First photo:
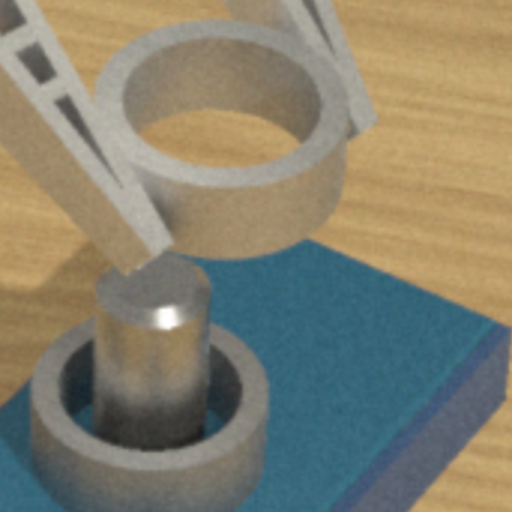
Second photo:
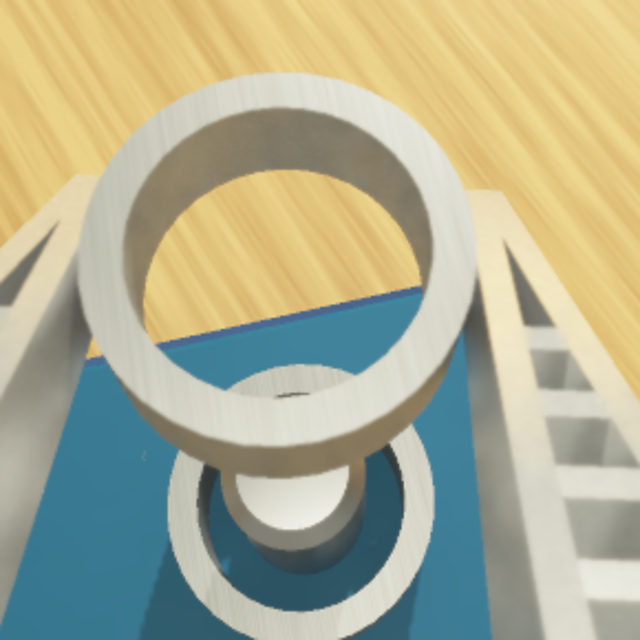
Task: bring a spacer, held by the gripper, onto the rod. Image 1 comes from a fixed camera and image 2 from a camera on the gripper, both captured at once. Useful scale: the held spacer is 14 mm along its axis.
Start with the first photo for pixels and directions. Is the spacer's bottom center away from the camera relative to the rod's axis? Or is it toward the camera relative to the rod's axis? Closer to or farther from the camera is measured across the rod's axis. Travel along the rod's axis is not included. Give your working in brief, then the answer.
Bottom at (217, 174), rod at (153, 279)
Gap along the axis ≈ 27.9 mm
Pushed straight on, it lands at (210, 321)
Its miss has a component of 39.3 px toward the camera
Scale that way ≈ 4.46 px/mm
Offset = 39.3 / 4.46 = 8.8 mm
=> Toward

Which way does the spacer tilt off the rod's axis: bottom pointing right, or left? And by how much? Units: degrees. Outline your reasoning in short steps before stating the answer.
Bottom at (217, 174)
10 mm back along its center line: (220, 121)
If it were straight, that would be at (220, 119)
The difference has a component of 0.6 px right
At about 7.09 px/mm, that's 0.6 / 7.09 = 0.1 mm
Its tail end leans asin(0.1 / 10) = 1° that way, so its bottom points left
=> Left, 1 degree

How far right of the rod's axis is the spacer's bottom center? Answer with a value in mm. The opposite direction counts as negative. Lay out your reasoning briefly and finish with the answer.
Bottom at (217, 174), rod at (153, 279)
Gap along the axis ≈ 27.9 mm
Pushed straight on, it lands at (210, 321)
Its miss has a component of 58.5 px right
Scale that way ≈ 6.77 px/mm
Offset = 58.5 / 6.77 = 8.6 mm
=> 8.6

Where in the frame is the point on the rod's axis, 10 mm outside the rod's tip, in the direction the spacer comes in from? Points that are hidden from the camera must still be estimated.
(155, 228)

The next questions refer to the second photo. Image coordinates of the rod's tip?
(292, 469)

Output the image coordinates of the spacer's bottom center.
(283, 294)

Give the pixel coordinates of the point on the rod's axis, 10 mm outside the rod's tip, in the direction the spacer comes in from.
(287, 453)

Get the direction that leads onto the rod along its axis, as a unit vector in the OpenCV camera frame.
[0.01, 0.47, 0.88]

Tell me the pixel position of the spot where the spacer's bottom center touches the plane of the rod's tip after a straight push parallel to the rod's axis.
(297, 365)
